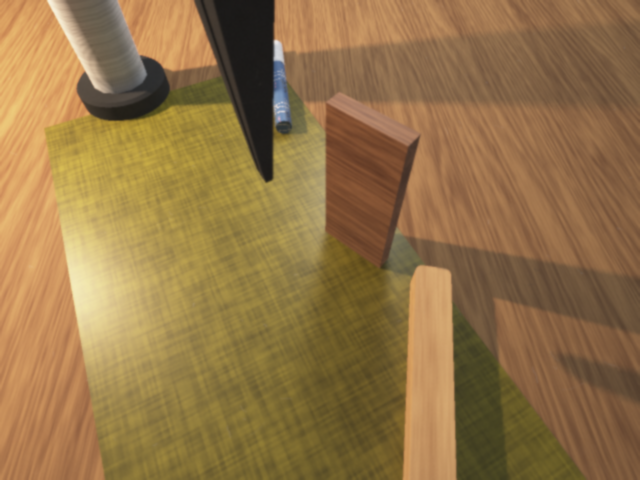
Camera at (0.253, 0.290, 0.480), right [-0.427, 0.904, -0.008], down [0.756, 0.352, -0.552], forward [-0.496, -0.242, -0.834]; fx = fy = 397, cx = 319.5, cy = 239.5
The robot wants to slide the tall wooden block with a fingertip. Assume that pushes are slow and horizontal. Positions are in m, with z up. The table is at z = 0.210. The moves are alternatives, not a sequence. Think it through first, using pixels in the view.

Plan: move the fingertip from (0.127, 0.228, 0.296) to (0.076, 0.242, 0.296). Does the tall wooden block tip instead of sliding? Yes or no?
Center of mass: (362, 193)
Path: (318, 213) to (373, 163)
The push is 0.086 m up, and the edge of the base is 0.006 m past the center of mass.
Tipping takes table friction over about 0.1, and most tables have more.
Answer: Yes

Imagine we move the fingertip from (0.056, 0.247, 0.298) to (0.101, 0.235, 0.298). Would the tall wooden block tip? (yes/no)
Center of mass: (362, 193)
Path: (391, 143) to (348, 184)
The push is 0.088 m up, and the edge of the base is 0.006 m past the center of mass.
Tipping takes table friction over about 0.1, and most tables have more.
Answer: yes
